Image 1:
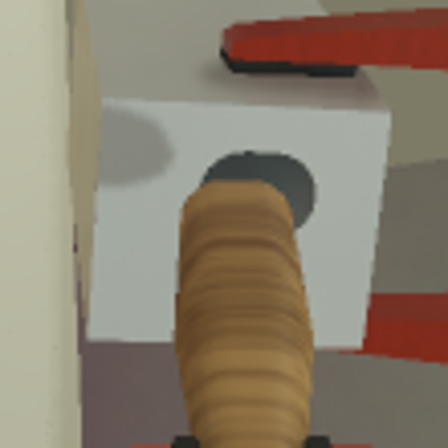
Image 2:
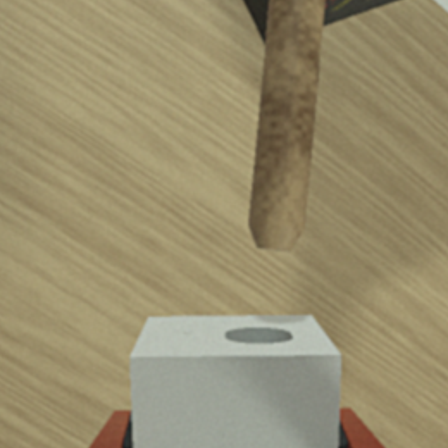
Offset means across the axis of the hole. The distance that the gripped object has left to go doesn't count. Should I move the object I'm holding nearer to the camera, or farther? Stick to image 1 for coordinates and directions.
I should move it farther.
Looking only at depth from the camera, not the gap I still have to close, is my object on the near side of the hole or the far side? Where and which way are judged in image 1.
It's on the near side.
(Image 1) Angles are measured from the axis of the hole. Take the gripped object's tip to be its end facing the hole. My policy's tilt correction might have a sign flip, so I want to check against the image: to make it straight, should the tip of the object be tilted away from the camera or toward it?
The tip should be tilted toward the camera.
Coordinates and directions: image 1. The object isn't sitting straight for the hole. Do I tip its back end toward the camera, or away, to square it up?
Away
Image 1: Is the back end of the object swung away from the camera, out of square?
No
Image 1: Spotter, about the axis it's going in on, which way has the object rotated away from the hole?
Counterclockwise
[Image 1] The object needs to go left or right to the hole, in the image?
Right
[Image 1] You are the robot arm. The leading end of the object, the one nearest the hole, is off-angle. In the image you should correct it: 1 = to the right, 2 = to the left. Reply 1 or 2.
2
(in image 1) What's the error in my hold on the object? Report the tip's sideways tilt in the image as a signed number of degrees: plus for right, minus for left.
3°
